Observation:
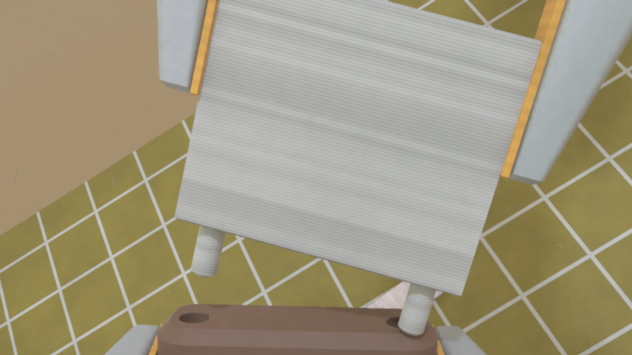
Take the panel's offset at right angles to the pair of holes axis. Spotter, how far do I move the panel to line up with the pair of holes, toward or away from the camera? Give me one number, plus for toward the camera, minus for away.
-4 mm

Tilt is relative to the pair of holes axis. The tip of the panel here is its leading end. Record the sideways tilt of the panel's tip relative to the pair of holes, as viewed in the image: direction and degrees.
Left, 13°

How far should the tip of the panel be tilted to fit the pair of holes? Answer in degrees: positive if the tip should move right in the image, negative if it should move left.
+13°

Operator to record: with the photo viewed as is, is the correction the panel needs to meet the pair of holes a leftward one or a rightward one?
Leftward

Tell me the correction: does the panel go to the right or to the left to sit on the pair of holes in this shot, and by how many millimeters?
To the left, 1 millimeter

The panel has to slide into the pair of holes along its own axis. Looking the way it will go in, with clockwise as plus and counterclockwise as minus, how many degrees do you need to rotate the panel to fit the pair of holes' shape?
-6°

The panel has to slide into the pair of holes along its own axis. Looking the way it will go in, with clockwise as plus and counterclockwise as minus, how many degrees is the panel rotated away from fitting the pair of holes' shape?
+6°
